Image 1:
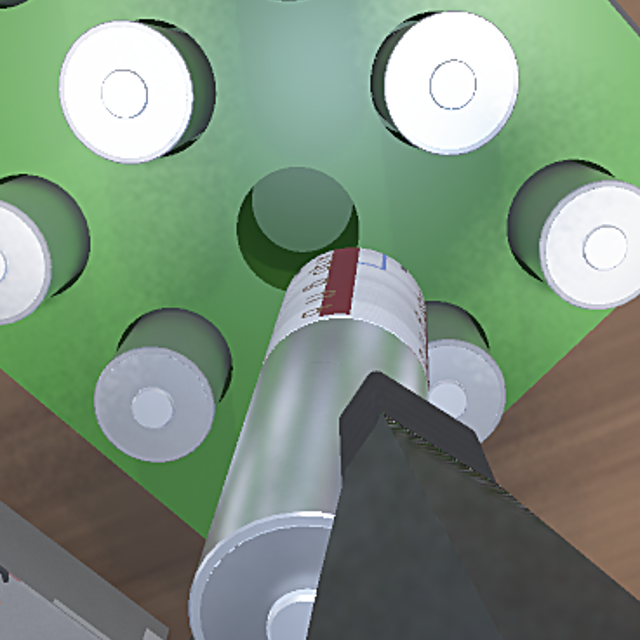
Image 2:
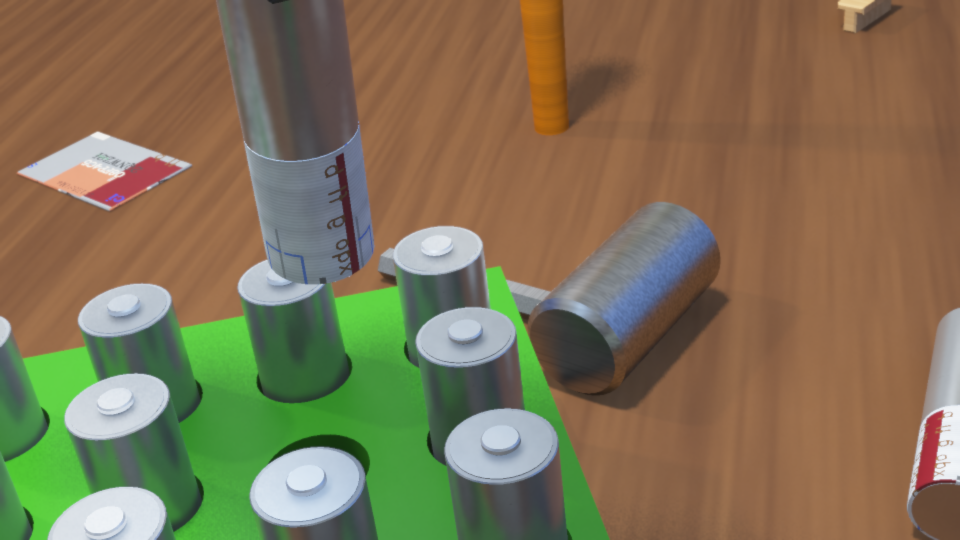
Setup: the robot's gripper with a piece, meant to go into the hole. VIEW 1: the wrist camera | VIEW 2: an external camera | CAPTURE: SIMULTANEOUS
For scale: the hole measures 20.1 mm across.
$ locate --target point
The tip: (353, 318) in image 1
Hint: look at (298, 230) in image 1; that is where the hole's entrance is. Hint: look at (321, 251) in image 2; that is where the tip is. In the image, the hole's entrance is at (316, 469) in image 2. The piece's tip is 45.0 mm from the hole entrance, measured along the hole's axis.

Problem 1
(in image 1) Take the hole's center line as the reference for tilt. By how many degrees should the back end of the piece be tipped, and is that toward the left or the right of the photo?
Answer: 4°, toward the right.
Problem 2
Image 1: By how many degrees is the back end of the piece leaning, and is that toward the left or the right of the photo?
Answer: 4°, toward the left.
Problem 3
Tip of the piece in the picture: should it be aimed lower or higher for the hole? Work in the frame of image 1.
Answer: lower
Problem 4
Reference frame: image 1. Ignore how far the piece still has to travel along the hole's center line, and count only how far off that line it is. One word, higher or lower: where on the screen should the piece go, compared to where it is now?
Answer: higher
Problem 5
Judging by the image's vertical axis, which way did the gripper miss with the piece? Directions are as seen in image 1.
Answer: Down
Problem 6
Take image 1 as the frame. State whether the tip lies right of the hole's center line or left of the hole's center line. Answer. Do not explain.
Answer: Right
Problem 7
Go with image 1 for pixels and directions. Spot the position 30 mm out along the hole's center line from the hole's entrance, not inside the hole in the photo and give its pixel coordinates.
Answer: (293, 262)
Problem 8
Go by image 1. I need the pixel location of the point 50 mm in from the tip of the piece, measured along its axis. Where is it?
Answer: (326, 519)
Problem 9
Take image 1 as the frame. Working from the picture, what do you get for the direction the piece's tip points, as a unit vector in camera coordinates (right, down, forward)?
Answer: [0.07, -0.49, 0.87]
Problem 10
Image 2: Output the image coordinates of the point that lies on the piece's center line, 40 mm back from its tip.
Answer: (287, 45)
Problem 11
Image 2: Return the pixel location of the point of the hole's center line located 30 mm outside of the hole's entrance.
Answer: (287, 339)
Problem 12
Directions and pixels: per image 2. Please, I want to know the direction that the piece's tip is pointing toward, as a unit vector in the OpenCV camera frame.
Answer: [0.04, 0.76, 0.64]
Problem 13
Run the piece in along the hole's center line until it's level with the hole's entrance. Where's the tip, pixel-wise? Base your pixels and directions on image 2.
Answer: (361, 452)
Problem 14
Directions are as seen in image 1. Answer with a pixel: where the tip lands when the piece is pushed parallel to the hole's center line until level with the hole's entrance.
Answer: (346, 258)
